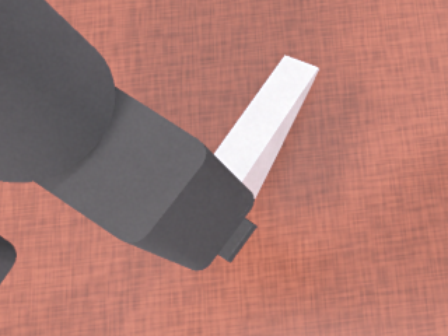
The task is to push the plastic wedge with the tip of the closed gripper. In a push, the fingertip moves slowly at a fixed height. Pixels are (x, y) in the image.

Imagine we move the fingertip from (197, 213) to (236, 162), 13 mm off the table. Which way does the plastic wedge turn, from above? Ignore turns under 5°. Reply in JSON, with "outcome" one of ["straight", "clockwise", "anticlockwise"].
{"outcome": "straight"}
